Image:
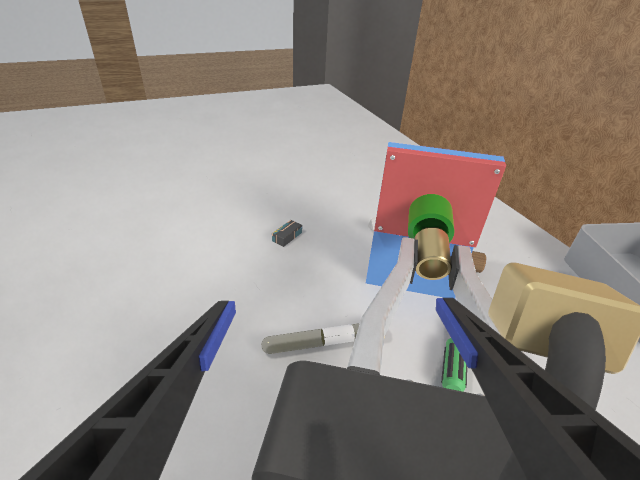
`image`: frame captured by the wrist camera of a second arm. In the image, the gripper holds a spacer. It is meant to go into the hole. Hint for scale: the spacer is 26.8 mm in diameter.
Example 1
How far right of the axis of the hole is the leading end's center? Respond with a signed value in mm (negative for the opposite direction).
+0.2
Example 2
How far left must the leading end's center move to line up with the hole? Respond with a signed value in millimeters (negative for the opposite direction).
+0.2
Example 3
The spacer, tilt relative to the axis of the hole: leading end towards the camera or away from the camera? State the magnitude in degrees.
Towards, 8°
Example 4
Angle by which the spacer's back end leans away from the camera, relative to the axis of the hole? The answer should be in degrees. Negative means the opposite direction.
+8
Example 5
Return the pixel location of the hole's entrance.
[430, 232]
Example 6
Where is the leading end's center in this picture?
[431, 240]
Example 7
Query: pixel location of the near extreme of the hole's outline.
[430, 217]
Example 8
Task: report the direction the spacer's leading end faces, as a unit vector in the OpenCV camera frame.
[0.15, -0.69, 0.71]
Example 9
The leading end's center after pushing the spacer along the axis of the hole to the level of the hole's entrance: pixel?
[431, 232]
